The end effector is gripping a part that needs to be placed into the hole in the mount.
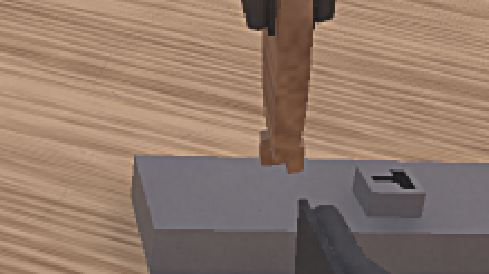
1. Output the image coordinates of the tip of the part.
(279, 160)

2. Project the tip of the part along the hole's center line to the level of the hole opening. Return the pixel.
(274, 188)

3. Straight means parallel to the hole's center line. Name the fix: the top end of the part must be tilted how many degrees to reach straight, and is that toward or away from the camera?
28 degrees away from the camera

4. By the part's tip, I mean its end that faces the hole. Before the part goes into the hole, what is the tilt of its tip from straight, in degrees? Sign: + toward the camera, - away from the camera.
-28°

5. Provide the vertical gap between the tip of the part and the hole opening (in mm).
6.1

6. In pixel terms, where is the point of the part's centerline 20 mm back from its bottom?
(283, 94)

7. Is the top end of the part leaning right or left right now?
Left

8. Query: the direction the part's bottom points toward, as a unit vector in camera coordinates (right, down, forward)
[0.06, 0.58, 0.81]

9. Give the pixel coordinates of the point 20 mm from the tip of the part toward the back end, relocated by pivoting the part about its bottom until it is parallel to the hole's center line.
(295, 64)

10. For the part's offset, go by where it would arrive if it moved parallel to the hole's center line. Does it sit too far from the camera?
No.
